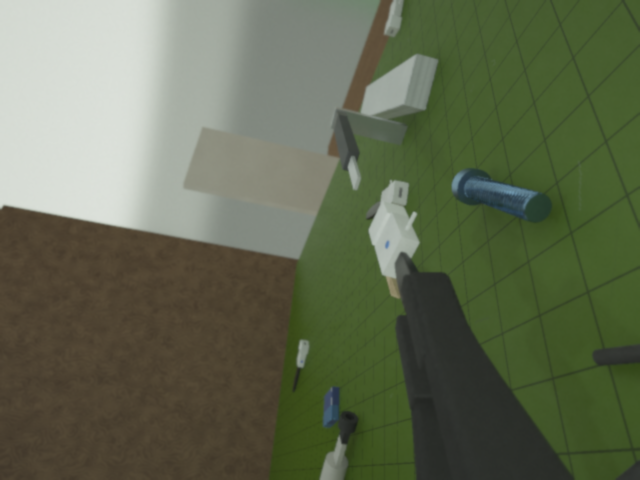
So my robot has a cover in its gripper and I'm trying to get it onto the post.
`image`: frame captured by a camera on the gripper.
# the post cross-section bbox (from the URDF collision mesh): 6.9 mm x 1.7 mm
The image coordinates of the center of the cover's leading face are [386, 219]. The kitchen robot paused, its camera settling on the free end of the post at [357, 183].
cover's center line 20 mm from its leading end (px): [395, 243]
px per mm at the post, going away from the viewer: 1.9
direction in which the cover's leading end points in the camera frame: [-0.03, -0.52, 0.85]
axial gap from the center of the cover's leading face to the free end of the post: 29.8 mm
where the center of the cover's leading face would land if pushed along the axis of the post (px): [375, 190]
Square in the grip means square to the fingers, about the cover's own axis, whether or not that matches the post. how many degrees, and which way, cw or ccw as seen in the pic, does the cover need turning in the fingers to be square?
19° ccw
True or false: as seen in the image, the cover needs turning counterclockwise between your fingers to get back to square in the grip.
True
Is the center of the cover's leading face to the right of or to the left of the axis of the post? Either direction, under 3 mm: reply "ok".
right
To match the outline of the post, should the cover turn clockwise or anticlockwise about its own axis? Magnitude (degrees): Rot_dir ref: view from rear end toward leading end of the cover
anticlockwise, 5 degrees
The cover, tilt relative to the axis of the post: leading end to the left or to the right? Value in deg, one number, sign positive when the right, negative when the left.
0
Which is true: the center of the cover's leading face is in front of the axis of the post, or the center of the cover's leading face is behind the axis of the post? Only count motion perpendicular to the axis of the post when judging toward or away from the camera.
behind
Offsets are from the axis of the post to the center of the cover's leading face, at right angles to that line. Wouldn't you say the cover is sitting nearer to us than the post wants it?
No
